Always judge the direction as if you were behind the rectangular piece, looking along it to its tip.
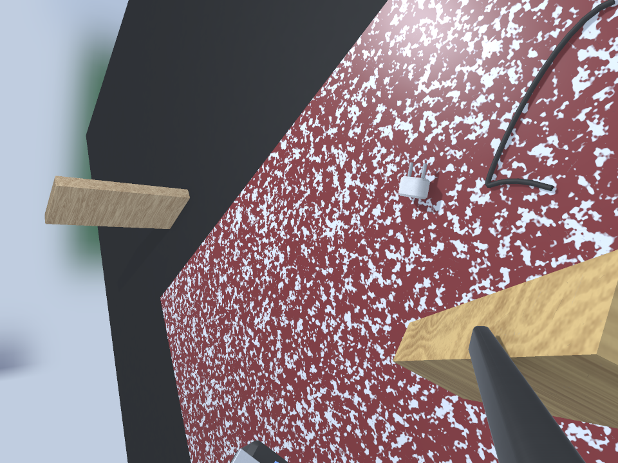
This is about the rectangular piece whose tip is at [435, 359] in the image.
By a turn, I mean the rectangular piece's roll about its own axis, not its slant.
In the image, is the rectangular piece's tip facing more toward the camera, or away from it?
Away
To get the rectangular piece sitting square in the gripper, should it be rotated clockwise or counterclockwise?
Counterclockwise
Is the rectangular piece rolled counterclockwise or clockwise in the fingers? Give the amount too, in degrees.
Clockwise, 26.8°
